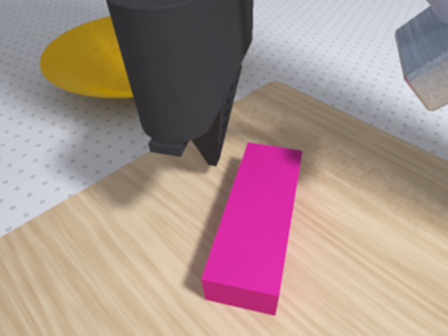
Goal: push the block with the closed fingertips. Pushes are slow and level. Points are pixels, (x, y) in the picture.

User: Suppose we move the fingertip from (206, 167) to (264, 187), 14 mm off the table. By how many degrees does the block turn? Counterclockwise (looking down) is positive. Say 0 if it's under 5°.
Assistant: -19
